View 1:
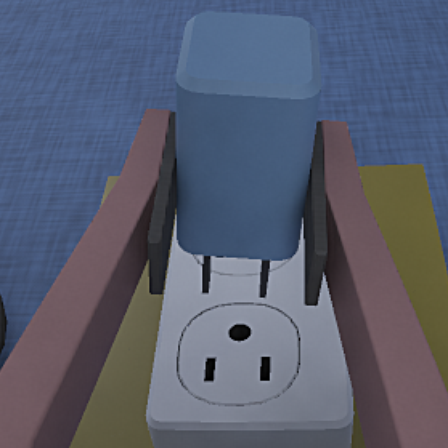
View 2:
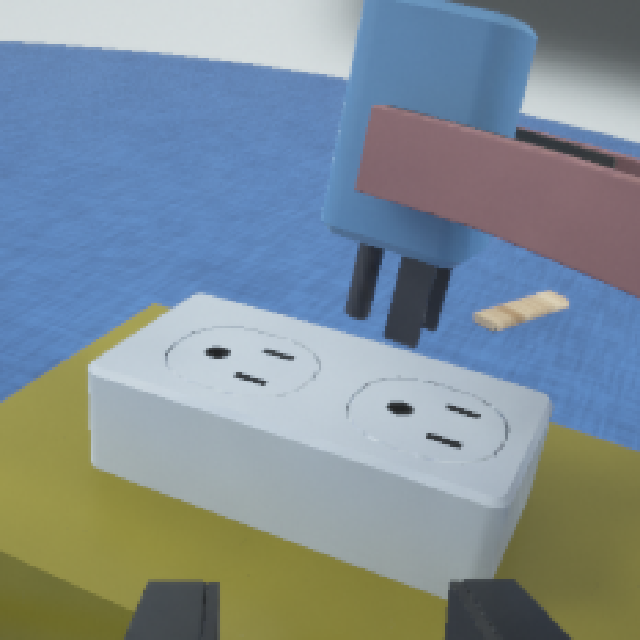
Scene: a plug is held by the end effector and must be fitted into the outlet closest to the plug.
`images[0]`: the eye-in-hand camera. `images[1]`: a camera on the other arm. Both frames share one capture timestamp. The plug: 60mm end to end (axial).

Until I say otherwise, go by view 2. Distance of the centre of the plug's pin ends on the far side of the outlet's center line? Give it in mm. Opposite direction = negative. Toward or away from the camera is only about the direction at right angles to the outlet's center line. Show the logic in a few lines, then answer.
View 2: tip at (385, 326), outlet at (428, 417)
View 1: tip at (235, 269), outlet at (238, 351)
Let g be the gap along the axis, d the offset away from view 2's camera, and s the offset to the right in view 2
s ≈ -11.1 mm
In view 2 it looks 15.1 mm out along the axis: 0.87 g + 0.49 d + 0.02 s = 15.1
In view 1 it looks 1.5 mm across the axis (right is positive): 0.99 d + 0.12 s = 1.5
Solving: g = 16.0 mm, d = 2.9 mm
Answer: 2.9
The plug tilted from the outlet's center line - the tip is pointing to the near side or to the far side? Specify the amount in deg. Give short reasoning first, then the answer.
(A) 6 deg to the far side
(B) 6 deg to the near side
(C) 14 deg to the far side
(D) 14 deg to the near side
If it were straight, the plug would be seen about 66° from end-on
It's seen about 72° from end-on
Its rear end leans 72 - 66 = 6° to the far side, so its tip points to the near side
Answer: B
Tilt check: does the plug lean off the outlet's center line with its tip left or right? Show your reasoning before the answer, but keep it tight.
Tip at (385, 326)
50 mm back along its center line: (444, 60)
If it were straight, that would be at (420, 58)
The difference has a component of 23.6 px right
At about 5.95 px/mm, that's 23.6 / 5.95 = 4.0 mm
Its rear end leans asin(4.0 / 50) = 5° that way, so its tip points left
Answer: left
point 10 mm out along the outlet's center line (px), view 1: (235, 323)
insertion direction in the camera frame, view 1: [0.13, 0.77, 0.62]
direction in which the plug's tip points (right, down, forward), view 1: [0.01, 0.74, 0.67]
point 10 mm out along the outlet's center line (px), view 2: (437, 371)
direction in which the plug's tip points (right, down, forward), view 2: [-0.16, 0.85, 0.50]
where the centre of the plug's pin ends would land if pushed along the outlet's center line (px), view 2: (373, 399)
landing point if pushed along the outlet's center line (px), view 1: (240, 315)
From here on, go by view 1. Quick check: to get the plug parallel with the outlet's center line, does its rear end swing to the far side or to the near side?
far side
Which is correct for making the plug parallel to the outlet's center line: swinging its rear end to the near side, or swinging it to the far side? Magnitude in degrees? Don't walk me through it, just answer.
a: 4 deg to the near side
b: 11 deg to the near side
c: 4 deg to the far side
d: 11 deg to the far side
c
